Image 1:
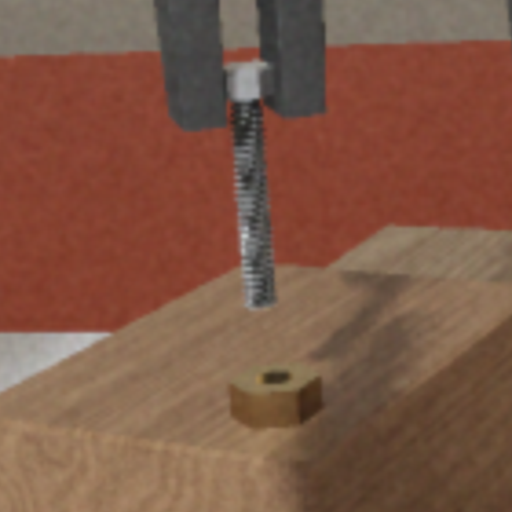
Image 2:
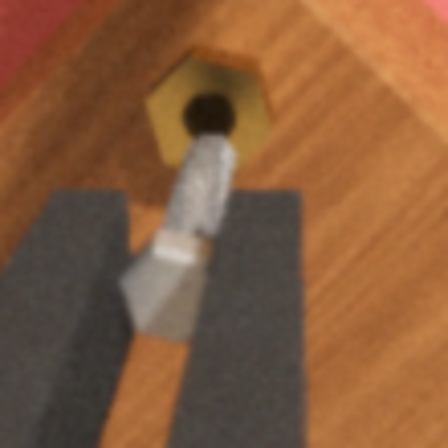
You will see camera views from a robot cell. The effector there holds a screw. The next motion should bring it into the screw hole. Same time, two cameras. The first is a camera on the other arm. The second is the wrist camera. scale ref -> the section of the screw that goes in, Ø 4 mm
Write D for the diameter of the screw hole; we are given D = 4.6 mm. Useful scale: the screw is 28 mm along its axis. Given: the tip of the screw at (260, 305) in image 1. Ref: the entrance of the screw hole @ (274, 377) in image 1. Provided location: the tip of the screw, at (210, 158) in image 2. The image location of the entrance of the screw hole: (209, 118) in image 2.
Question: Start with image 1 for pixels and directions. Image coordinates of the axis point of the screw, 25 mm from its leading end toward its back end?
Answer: (245, 94)

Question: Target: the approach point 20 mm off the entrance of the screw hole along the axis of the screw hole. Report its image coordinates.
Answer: (262, 210)

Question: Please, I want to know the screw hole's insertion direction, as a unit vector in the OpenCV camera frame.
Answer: [0.07, 1.00, 0.05]

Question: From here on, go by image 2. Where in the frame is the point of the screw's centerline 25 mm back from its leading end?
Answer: (176, 278)

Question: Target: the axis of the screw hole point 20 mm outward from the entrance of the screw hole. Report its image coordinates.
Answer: (184, 200)

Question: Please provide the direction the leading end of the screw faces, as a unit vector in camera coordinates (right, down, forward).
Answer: [0.00, -0.35, 0.94]

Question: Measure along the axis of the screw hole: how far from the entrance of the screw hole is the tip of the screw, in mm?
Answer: 8.7 mm

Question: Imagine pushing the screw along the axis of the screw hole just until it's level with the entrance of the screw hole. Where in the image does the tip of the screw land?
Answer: (219, 124)

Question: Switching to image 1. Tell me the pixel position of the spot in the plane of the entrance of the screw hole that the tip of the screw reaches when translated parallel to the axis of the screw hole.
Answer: (266, 377)

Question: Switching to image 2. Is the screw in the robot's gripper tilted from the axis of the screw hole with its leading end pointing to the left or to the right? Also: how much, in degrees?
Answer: 0°
